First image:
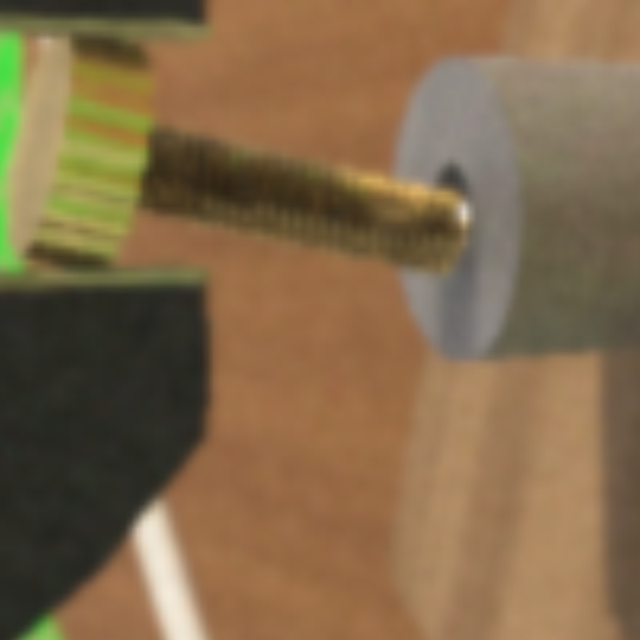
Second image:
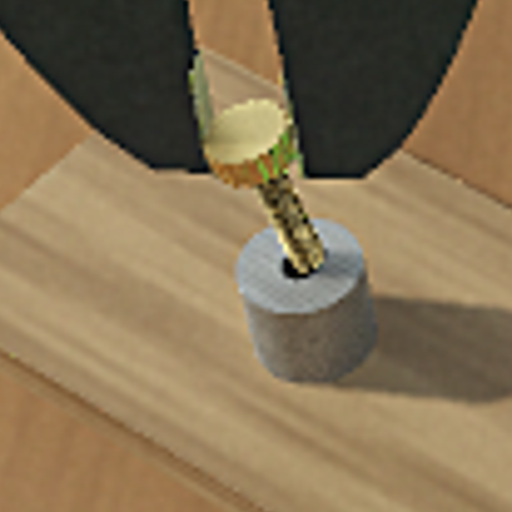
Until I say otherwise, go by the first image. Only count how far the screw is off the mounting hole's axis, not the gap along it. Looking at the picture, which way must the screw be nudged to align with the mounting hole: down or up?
Up

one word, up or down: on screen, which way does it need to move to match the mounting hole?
up

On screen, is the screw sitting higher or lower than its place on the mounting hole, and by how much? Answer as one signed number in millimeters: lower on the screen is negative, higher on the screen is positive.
-1.5 mm

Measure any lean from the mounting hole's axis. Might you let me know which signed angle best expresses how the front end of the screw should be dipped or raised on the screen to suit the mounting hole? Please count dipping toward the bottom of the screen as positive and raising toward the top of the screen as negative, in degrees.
-12°

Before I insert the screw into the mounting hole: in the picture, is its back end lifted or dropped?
Lifted
